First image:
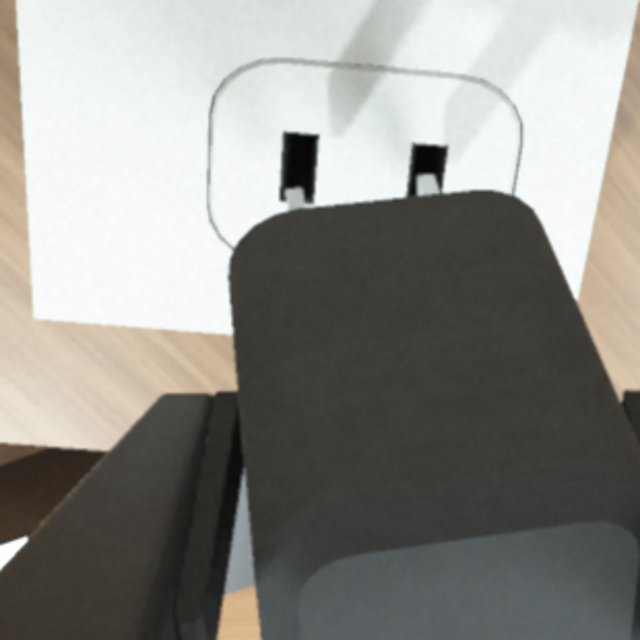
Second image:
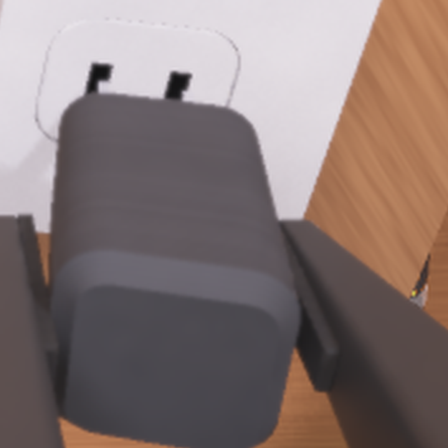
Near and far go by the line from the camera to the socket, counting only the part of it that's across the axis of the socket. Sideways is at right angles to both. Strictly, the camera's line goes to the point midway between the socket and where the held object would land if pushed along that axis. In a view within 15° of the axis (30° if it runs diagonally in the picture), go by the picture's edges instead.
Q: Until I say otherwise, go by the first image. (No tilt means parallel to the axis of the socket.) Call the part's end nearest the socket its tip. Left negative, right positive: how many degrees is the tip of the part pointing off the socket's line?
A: -10°
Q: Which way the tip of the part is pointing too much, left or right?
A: It points too much to the left.
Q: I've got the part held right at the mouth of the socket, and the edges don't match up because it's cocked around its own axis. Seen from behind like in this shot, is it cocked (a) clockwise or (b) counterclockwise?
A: b
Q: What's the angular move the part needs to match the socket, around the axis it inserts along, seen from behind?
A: 6 degrees clockwise
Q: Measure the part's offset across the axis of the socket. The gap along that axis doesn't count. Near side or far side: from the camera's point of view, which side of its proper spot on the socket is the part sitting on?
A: Far side
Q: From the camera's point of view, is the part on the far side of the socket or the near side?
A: The far side
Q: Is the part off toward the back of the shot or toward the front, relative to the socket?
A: Toward the back
